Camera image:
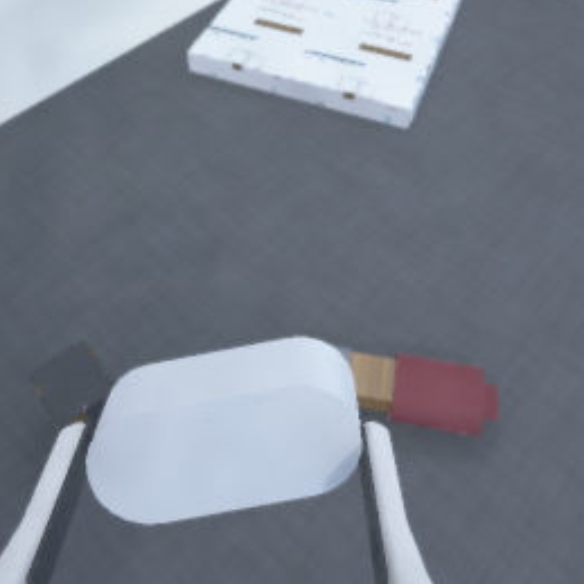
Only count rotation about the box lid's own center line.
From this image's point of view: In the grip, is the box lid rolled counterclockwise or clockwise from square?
counterclockwise
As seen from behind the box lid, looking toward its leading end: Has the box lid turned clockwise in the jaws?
no
